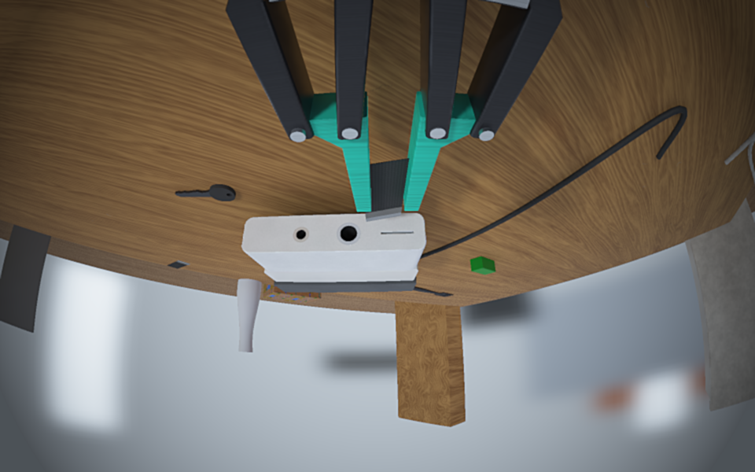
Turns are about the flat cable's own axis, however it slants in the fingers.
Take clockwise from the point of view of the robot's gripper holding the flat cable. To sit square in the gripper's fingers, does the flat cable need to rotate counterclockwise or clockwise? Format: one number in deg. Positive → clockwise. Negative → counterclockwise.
10

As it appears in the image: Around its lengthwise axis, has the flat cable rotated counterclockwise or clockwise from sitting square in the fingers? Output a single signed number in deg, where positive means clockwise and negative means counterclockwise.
-10

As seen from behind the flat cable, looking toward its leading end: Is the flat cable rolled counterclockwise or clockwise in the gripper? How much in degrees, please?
10 degrees counterclockwise

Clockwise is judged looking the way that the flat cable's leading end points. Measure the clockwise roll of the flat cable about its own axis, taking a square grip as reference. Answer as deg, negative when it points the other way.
-10
